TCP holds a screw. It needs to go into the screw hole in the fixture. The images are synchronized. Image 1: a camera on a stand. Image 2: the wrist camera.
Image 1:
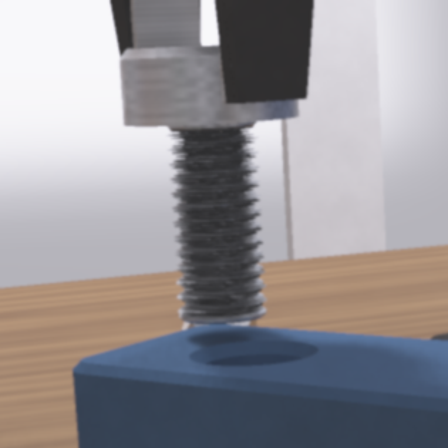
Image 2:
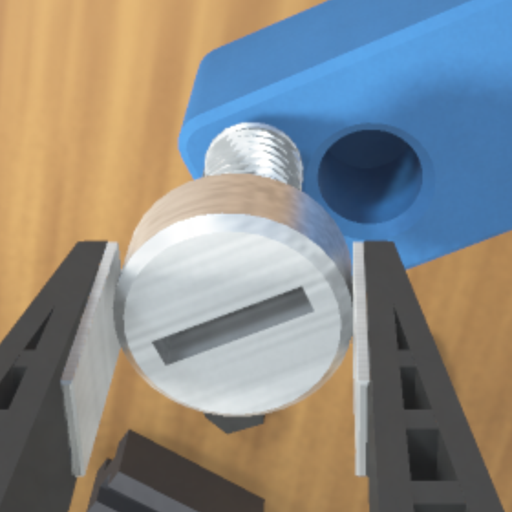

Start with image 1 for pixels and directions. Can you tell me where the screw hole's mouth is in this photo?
[253, 352]
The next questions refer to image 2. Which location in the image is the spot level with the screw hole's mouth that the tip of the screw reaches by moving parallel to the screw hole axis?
[255, 157]
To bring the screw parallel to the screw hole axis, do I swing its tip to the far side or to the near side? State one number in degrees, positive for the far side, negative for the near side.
0.0
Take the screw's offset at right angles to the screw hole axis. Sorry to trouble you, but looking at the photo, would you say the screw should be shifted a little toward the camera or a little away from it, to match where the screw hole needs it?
away
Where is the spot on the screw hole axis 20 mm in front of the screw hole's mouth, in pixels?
[374, 242]
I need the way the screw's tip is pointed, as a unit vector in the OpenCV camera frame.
[0.00, -0.47, 0.88]
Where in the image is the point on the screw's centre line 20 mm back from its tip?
[246, 224]
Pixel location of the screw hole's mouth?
[370, 183]
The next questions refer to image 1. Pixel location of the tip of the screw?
[223, 317]
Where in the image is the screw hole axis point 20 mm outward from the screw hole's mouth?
[247, 232]
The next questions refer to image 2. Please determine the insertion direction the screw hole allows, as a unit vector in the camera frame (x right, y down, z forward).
[0.00, -0.47, 0.88]
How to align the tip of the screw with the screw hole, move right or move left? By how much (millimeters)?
Right, 18.9 mm
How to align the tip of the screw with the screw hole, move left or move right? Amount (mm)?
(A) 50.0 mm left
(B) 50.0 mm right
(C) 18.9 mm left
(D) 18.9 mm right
D
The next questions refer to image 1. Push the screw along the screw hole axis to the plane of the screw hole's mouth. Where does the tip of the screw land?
[224, 334]
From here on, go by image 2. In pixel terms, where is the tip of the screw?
[254, 165]
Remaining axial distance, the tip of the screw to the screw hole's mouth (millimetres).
3.1 mm
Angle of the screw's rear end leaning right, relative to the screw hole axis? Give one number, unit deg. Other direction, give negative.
0.0
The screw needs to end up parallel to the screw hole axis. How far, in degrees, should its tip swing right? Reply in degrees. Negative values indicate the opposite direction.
0.0
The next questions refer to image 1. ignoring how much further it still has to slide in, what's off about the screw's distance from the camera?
it's too far
